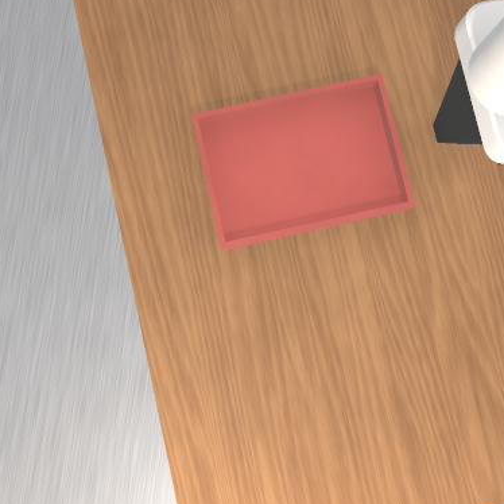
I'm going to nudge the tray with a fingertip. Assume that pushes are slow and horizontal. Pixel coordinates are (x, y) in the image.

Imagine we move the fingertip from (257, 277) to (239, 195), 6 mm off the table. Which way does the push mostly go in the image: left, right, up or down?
up

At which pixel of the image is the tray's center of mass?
(300, 163)

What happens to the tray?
It slides, and turns clockwise by about 25° (seen from above).
